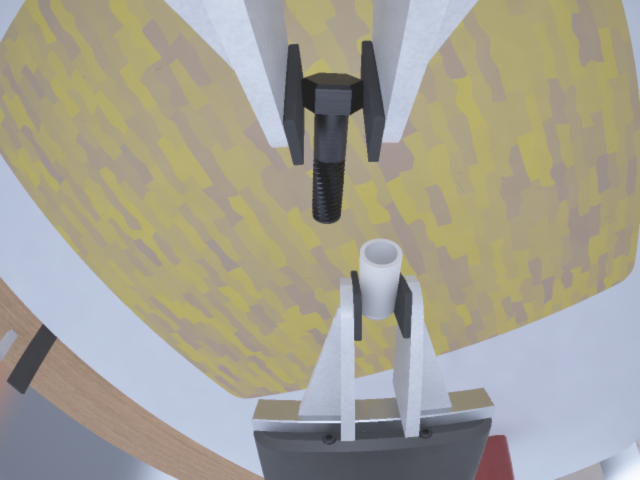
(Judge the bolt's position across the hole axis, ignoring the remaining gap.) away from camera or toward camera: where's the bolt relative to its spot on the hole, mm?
away from camera, 3.8 mm
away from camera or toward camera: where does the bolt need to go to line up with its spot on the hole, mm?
toward camera, 3.8 mm
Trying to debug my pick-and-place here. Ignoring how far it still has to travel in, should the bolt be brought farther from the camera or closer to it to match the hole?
Closer
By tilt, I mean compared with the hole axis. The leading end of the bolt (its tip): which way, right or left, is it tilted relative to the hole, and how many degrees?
Left, 5.3°
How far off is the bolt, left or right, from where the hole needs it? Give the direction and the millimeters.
15.0 mm left
